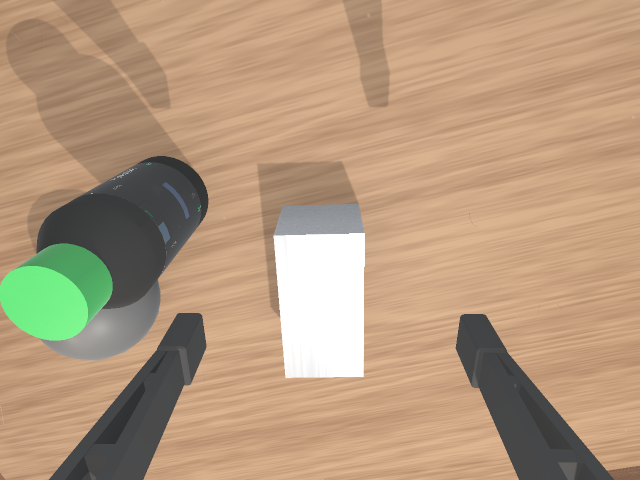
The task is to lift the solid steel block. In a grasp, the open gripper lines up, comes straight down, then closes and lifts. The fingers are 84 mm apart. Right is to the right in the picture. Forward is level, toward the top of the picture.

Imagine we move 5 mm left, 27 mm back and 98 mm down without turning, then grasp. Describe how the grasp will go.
It's held firmly, and lifts cleanly.

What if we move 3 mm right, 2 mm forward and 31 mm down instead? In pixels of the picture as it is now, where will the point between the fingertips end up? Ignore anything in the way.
(337, 281)

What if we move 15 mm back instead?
(329, 366)
